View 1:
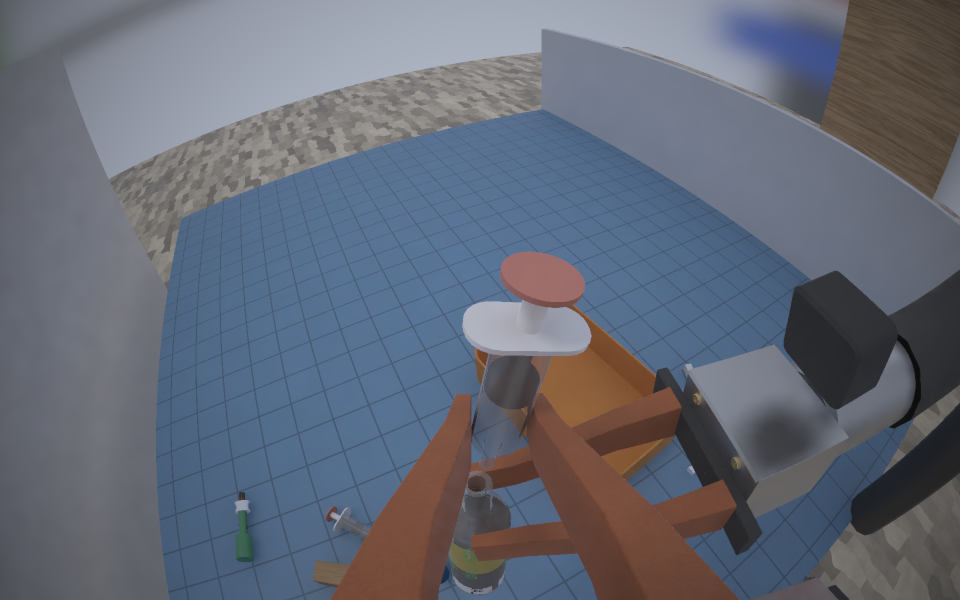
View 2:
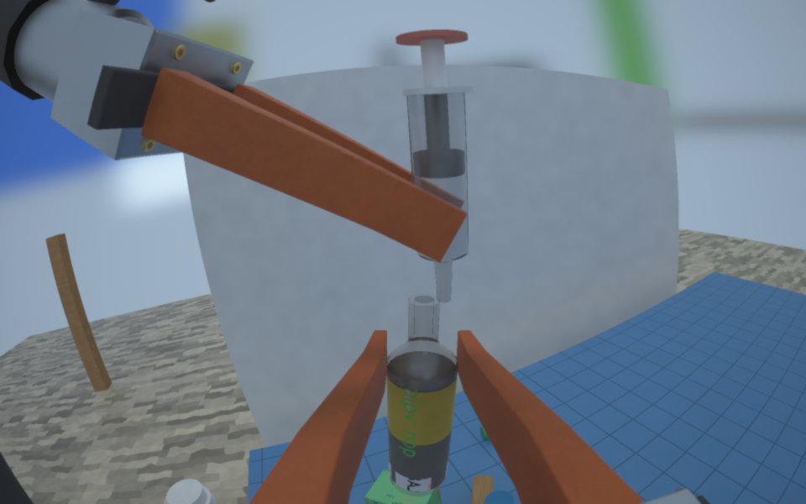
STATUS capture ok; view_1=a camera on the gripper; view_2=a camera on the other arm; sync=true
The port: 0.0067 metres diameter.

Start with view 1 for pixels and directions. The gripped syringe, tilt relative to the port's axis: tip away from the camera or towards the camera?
Away
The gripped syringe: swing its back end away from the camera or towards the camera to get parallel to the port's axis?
Away
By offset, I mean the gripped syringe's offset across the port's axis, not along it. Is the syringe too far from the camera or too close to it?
Too far from the camera, by 7 mm.
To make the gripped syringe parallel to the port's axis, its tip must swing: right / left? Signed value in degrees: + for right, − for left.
9
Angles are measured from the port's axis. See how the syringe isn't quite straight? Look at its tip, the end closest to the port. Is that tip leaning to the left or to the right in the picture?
Left
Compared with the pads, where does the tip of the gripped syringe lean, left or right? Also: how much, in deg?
Left, 9°
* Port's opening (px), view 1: [476, 483]
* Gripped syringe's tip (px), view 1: [486, 464]
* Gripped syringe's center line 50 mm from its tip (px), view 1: [515, 368]
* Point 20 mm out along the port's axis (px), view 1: [476, 450]
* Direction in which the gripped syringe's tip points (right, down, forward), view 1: [-0.16, 0.76, 0.63]
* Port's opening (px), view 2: [424, 299]
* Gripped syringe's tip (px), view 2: [444, 298]
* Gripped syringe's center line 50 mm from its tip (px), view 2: [438, 143]
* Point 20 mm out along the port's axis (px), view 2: [425, 242]
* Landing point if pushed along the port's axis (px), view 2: [444, 304]
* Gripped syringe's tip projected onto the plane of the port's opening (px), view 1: [485, 467]
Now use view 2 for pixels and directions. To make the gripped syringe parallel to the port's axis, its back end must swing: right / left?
Right
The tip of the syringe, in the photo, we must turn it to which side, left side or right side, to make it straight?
left
